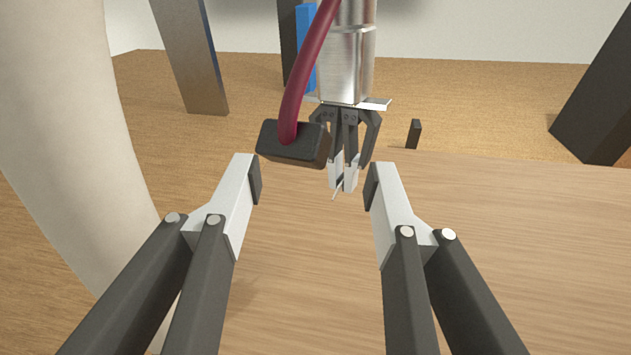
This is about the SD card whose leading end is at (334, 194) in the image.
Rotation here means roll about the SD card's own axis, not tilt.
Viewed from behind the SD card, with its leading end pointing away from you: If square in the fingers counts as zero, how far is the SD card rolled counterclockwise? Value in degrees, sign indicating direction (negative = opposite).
+18.6
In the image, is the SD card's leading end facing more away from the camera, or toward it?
Toward
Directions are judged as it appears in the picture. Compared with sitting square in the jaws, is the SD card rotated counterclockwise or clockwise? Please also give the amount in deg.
18.6° clockwise
